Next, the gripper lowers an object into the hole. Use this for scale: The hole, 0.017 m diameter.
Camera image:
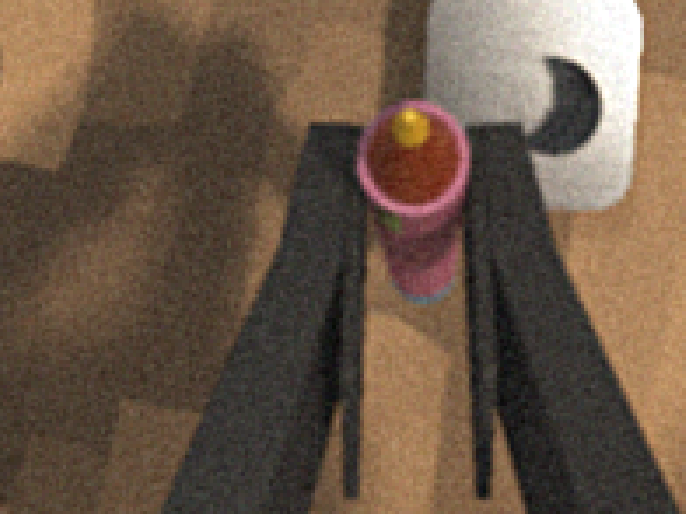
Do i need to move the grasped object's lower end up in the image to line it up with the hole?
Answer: Yes

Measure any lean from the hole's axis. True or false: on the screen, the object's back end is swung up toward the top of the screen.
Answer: True

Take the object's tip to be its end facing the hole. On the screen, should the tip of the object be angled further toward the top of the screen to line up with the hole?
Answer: Yes
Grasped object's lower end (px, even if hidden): (422, 269)
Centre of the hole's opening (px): (554, 106)
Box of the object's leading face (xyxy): [395, 240, 449, 297]
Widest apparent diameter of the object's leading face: 57 px
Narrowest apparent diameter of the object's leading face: 54 px
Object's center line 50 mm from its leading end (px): (419, 225)
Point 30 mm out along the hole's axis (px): (579, 131)
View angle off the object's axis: 6°

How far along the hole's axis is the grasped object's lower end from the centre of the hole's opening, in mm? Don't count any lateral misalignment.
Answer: Unclear from nearly end-on: probably 4 to 29 mm. A look from the side would settle it.
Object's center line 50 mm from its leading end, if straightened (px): (433, 366)
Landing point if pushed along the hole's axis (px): (421, 255)
